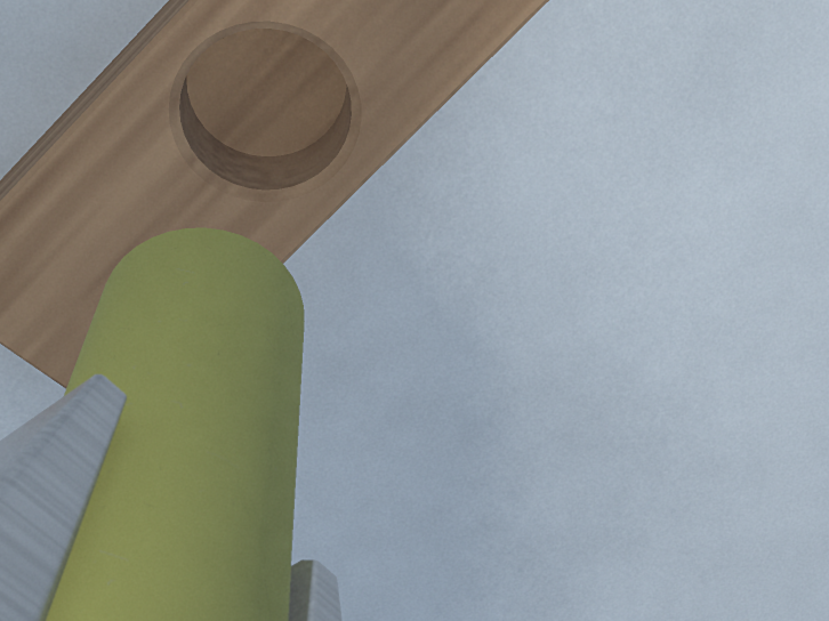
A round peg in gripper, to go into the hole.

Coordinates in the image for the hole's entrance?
(266, 114)

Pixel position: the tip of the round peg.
(203, 317)

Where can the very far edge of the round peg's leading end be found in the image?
(198, 401)

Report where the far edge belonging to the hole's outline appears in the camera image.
(259, 193)

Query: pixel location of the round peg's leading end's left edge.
(100, 309)

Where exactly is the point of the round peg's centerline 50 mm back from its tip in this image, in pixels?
(149, 577)

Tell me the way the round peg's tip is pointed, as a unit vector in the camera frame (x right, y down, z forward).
[-0.11, -0.42, 0.90]

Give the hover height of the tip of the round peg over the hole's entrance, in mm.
55.0 mm

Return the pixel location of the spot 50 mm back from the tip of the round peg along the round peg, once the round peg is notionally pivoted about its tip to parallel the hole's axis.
(173, 561)

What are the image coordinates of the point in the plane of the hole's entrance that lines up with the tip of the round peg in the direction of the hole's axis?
(221, 171)

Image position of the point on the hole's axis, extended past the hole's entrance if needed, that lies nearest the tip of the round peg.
(262, 244)

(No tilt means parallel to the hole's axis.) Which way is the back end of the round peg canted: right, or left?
It's canted left.

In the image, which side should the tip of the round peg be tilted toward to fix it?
Left

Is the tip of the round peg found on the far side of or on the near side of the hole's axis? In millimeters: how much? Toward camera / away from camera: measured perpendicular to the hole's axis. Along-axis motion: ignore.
far side, 11.3 mm

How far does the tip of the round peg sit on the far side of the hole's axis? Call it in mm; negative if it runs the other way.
11.3

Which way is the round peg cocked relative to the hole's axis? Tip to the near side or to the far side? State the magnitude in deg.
near side, 2.3°

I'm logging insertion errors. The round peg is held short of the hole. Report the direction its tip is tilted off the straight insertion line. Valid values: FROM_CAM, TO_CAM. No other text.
TO_CAM
